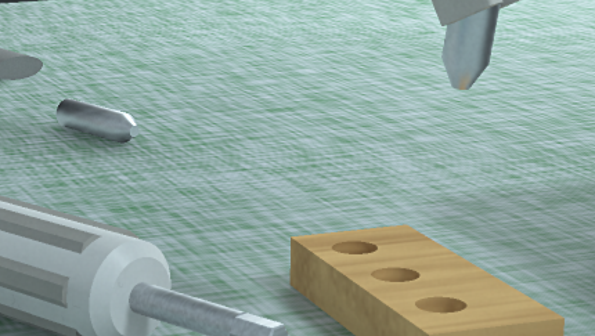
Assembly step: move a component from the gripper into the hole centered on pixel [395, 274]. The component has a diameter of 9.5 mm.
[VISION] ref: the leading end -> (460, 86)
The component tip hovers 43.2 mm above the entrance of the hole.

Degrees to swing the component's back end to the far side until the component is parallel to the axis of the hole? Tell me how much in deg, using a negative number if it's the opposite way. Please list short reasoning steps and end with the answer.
Leading end at (460, 86)
10 mm back along its center line: (469, 39)
If it were straight, that would be at (462, 37)
The difference has a component of 1.1 px to the near side
At about 0.86 px/mm, that's 1.1 / 0.86 = 1.3 mm
Its back end leans asin(1.3 / 10) = 7° that way, so its leading end points to the far side
Answer: 7
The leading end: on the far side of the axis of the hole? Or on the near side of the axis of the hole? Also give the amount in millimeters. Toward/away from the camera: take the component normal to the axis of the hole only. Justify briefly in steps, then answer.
Leading end at (460, 86), hole at (395, 274)
Gap along the axis ≈ 43.2 mm
Pushed straight in, it lands at (452, 291)
Its miss has a component of 14.9 px to the near side
Scale that way ≈ 1.42 px/mm
Offset = 14.9 / 1.42 = 10.5 mm
Answer: 10.5 mm to the near side
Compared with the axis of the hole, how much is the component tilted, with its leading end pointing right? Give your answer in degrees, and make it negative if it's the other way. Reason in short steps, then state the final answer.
Leading end at (460, 86)
10 mm back along its center line: (469, 39)
If it were straight, that would be at (462, 37)
The difference has a component of 6.6 px right
At about 5.13 px/mm, that's 6.6 / 5.13 = 1.3 mm
Its back end leans asin(1.3 / 10) = 7° that way, so its leading end points left
Answer: -7
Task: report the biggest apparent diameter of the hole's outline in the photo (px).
49
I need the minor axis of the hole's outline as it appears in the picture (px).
14
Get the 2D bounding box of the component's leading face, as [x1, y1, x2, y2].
[451, 83, 469, 90]
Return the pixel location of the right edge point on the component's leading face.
(469, 88)
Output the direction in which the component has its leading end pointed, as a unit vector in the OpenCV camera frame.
[-0.08, 0.89, 0.44]
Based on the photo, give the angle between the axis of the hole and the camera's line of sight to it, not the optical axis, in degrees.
73
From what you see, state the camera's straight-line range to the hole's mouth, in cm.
38.3 cm
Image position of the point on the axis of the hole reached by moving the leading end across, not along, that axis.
(400, 76)
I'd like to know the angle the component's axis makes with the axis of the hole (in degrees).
10
